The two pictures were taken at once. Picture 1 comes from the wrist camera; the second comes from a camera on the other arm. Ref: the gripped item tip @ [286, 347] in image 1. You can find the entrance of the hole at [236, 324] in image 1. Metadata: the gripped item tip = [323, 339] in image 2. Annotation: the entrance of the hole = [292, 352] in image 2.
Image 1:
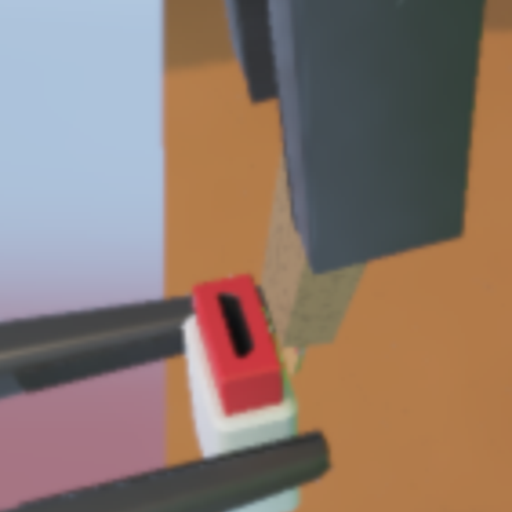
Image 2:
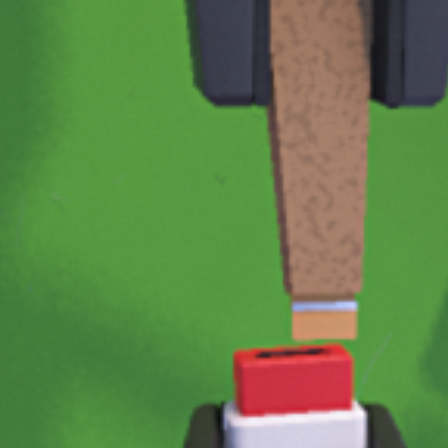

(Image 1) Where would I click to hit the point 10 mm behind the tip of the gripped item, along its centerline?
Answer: [303, 288]
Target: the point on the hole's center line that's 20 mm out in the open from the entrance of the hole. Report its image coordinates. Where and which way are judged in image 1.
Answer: [226, 200]
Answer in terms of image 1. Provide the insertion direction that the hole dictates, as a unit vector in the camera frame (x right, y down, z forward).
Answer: [-0.02, 0.59, 0.81]
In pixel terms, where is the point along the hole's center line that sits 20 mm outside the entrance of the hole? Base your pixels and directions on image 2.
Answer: [289, 194]
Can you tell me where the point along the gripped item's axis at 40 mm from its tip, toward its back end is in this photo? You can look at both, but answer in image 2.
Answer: [314, 34]
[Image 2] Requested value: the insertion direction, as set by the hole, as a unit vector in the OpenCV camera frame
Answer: [0.03, 0.95, 0.31]
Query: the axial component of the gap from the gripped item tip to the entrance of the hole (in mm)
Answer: 0 mm
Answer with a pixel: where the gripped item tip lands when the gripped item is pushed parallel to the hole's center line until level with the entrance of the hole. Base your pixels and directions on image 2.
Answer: [323, 341]
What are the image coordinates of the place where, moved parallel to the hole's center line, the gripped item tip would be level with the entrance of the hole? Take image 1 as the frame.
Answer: [286, 349]
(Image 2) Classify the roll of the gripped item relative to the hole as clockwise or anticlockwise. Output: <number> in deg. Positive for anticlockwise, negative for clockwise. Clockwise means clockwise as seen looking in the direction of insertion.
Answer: 0
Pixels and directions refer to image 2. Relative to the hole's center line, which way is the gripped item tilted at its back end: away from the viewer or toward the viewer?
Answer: away
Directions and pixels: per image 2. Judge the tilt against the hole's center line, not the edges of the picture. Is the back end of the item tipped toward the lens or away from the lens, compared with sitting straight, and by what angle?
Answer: Away from the lens, 12°
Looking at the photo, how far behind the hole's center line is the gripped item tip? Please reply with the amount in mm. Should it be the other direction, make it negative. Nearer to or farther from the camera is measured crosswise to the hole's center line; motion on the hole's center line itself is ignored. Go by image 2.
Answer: 5
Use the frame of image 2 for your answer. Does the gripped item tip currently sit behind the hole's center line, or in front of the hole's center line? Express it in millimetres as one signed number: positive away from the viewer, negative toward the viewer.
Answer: 5
